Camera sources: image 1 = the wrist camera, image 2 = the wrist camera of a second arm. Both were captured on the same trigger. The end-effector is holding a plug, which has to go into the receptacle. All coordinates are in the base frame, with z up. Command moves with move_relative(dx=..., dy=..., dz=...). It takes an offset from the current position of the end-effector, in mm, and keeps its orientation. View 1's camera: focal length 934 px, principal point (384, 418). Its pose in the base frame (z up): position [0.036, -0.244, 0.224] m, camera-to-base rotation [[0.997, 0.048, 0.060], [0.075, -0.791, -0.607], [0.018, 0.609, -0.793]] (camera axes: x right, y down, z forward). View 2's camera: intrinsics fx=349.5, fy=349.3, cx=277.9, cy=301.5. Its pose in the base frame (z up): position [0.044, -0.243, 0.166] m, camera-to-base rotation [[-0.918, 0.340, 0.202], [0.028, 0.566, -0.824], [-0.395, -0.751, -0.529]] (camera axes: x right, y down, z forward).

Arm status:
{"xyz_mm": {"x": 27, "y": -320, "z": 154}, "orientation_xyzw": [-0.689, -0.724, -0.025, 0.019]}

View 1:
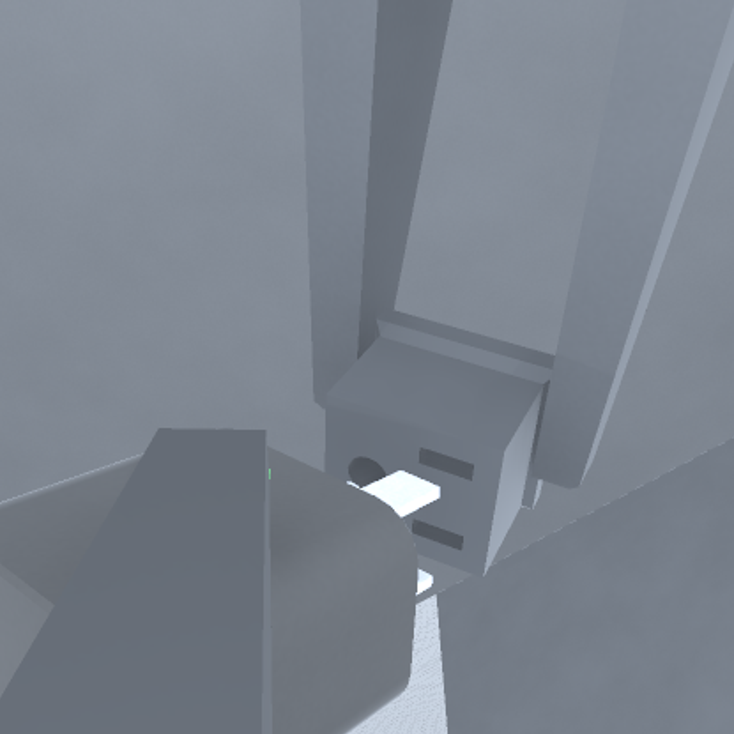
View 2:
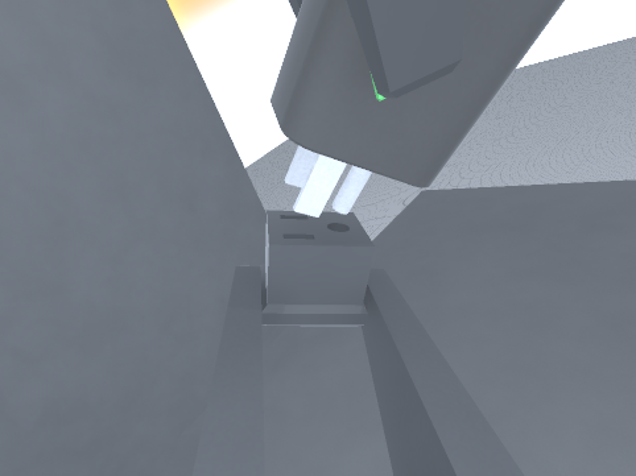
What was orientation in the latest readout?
[-0.689, -0.724, -0.025, 0.019]
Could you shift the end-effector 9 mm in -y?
move_relative(dx=0, dy=-9, dz=0)
